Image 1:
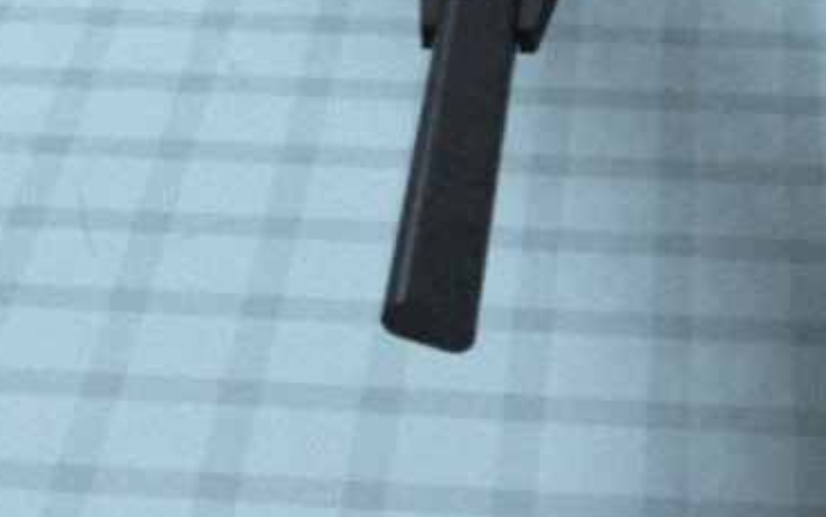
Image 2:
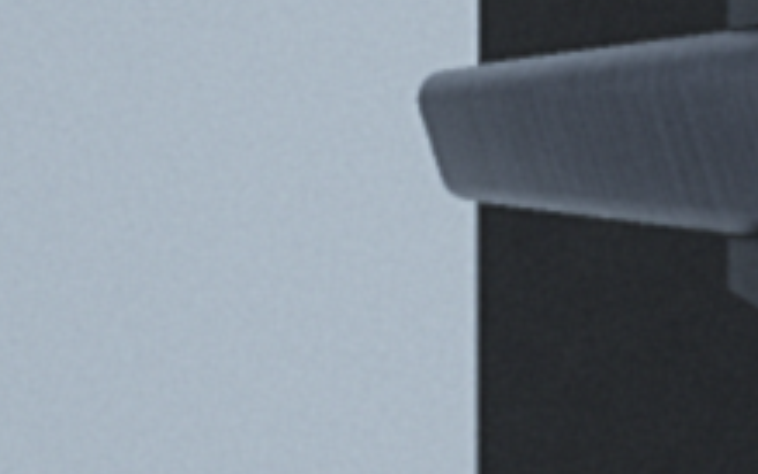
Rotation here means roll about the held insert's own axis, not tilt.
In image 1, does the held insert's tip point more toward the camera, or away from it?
toward
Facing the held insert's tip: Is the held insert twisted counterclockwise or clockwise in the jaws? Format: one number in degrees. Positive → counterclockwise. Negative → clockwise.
-18
